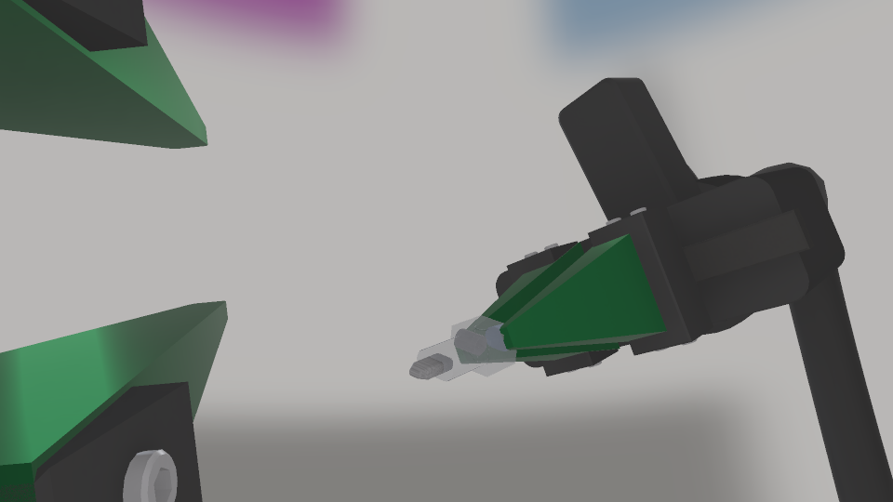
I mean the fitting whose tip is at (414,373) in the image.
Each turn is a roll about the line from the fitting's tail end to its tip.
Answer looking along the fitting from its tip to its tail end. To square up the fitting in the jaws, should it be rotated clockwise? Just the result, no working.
no
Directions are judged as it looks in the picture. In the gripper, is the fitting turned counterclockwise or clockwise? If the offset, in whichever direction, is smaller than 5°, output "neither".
clockwise
